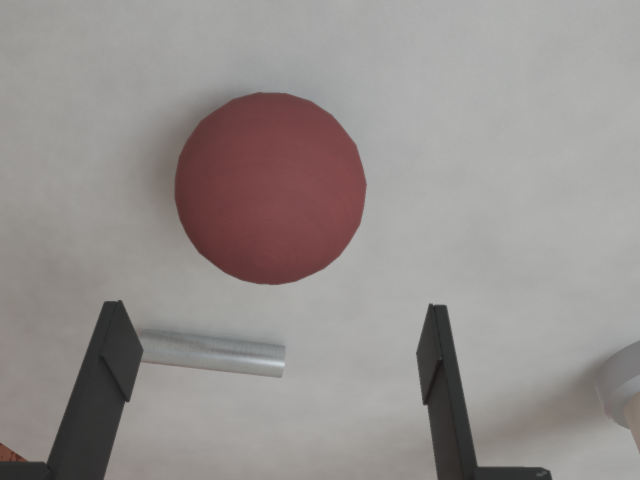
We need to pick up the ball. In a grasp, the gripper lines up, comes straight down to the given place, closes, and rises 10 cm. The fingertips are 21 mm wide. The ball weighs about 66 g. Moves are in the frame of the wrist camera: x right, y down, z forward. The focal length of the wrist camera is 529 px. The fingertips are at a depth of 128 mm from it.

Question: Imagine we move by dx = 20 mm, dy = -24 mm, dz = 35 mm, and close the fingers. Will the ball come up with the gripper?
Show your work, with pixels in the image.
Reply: Open fingertips: (237, 230) and (463, 232)
Their height above the table: 42 mm
Way in: a finger hits the ball at (228, 257).
Answer: No
